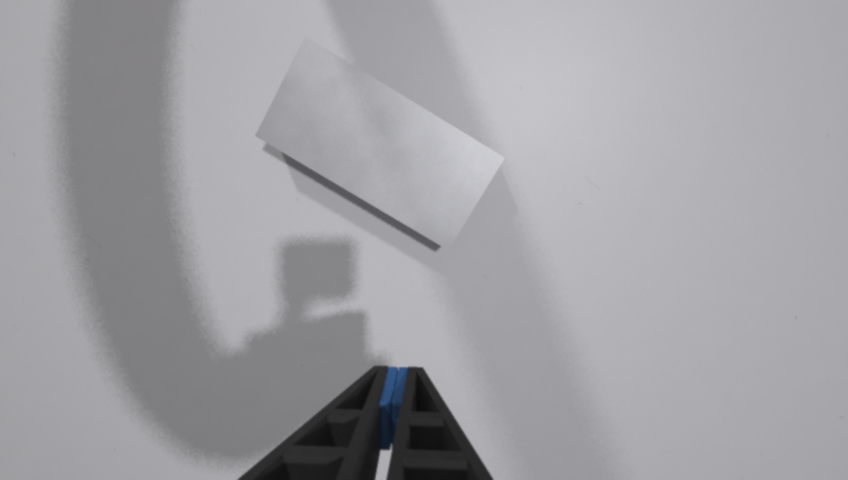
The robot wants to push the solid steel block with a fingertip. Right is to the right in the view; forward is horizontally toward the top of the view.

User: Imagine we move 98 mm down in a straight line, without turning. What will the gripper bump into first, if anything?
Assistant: Nothing
